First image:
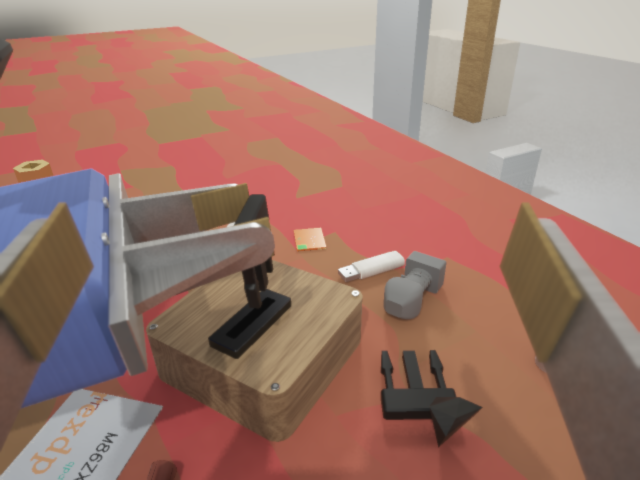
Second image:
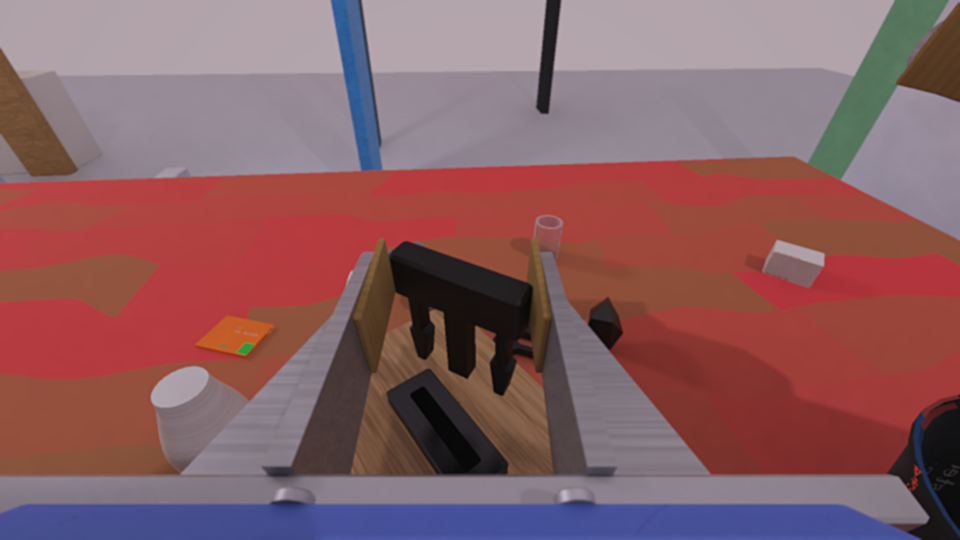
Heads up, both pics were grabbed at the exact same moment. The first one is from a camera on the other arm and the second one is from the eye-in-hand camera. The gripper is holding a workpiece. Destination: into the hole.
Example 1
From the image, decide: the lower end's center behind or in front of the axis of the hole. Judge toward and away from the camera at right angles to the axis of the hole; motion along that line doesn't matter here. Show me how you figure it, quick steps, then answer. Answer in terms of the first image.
The first image: lower end at (261, 287), hole at (251, 316)
The second image: lower end at (462, 369), hole at (442, 425)
Let g be the gap along the axis, d the offset away from the first image's camera, and s the offset to the right in the first image
s ≈ 7.0 mm
In the first image it looks 13.9 mm out along the axis: 0.76 g + 0.64 d - 0.01 s = 13.9
In the second image it looks 7.7 mm across the axis (right is positive): -0.94 d + 0.33 s = 7.7
Solving: g = 23.2 mm, d = -5.7 mm
Final answer: In front
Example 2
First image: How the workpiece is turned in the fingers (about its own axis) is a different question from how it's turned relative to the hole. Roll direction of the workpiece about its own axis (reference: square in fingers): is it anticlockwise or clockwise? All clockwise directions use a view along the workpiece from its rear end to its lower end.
Clockwise
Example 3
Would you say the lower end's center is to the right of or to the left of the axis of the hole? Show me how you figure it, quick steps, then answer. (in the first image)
Lower end at (261, 287), hole at (251, 316)
Gap along the axis ≈ 23.1 mm
Pushed straight in, it lands at (265, 322)
Its miss has a component of 13.1 px to the right
Scale that way ≈ 1.88 px/mm
Offset = 13.1 / 1.88 = 7.0 mm
Final answer: Right
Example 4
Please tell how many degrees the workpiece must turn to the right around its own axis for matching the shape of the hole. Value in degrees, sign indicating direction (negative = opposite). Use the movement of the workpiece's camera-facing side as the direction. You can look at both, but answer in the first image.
-24
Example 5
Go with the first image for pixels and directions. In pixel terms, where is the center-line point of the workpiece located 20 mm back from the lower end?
(255, 254)
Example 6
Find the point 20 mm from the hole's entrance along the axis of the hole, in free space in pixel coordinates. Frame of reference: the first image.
(248, 287)
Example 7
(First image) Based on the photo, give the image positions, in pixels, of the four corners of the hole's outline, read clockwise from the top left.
(224, 334), (266, 296), (276, 300), (234, 339)
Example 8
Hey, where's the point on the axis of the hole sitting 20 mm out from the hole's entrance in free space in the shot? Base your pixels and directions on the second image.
(440, 390)
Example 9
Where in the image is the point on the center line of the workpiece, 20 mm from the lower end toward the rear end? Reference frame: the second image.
(460, 328)
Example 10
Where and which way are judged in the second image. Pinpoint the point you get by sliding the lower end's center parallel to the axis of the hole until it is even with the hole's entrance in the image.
(463, 410)
